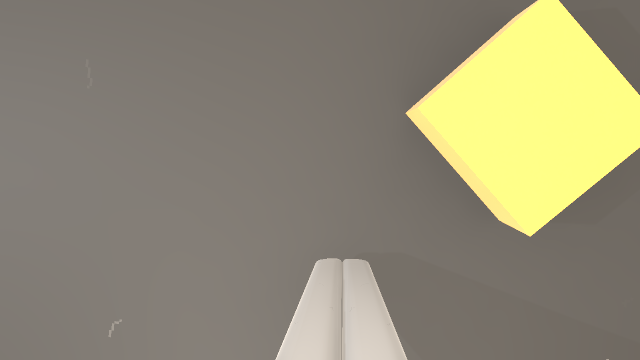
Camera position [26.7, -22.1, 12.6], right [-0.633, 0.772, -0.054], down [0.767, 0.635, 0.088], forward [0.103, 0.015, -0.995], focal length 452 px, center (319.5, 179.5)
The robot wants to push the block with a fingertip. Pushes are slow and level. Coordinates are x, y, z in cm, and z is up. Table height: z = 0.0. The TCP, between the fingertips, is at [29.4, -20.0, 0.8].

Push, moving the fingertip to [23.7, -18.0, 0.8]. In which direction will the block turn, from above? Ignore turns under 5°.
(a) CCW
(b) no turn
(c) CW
a
